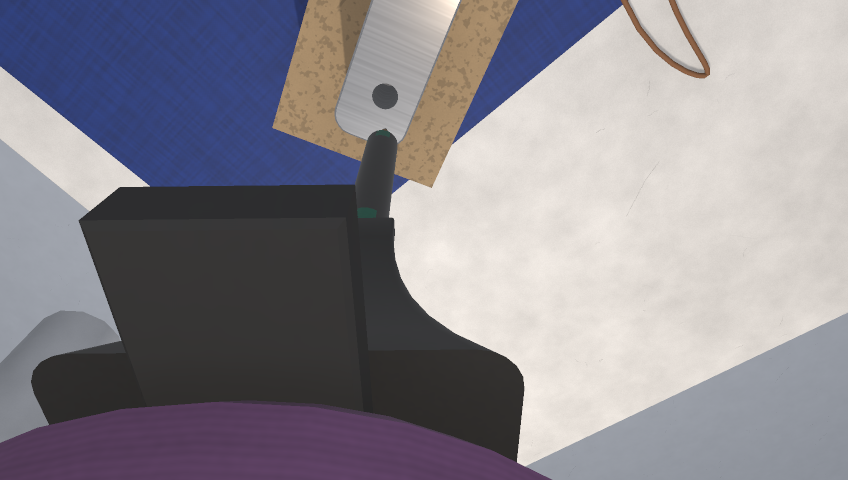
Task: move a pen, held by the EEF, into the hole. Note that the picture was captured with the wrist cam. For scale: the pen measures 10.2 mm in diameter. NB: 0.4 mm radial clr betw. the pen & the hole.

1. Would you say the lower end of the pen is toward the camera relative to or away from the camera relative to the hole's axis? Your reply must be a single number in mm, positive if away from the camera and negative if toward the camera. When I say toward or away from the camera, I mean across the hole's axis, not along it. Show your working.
Leading end at (385, 129), hole at (385, 96)
Gap along the axis ≈ 43.1 mm
Pushed straight in, it lands at (391, 95)
Its miss has a component of 2.1 px toward the camera
Scale that way ≈ 2.33 px/mm
Offset = 2.1 / 2.33 = 0.9 mm
Final answer: -0.9
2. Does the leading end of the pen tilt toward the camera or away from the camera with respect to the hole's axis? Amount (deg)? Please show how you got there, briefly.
If it were straight, the pen would be seen about 19° from end-on
It's seen about 18° from end-on
Its tail end leans 19 - 18 = 1° toward the camera, so its leading end points away from the camera
Final answer: Away, 1 deg
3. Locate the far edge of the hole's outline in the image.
(382, 108)
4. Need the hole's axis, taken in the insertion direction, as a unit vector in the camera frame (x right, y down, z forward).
[0.00, -0.50, 0.87]
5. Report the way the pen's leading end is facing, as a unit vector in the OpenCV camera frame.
[0.00, -0.48, 0.88]
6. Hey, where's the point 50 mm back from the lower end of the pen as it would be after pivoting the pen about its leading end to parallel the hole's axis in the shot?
(373, 190)
